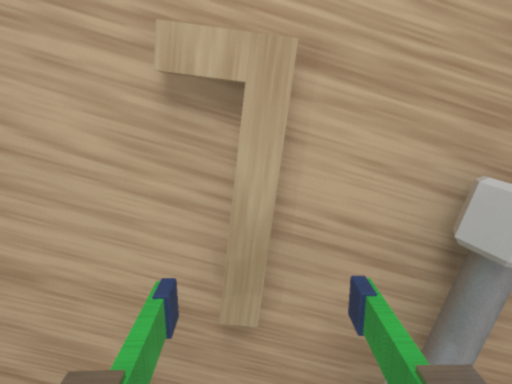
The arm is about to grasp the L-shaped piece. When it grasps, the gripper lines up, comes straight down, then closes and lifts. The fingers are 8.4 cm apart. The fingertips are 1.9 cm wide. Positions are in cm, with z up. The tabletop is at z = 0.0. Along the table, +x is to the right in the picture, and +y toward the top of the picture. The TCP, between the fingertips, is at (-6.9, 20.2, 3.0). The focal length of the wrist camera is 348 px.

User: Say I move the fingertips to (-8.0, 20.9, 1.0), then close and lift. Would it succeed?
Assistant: Yes.

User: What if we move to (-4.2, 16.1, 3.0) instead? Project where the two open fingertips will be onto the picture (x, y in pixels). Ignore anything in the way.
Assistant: (234, 367) and (395, 365)

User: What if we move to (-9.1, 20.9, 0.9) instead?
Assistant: (144, 265) and (298, 263)
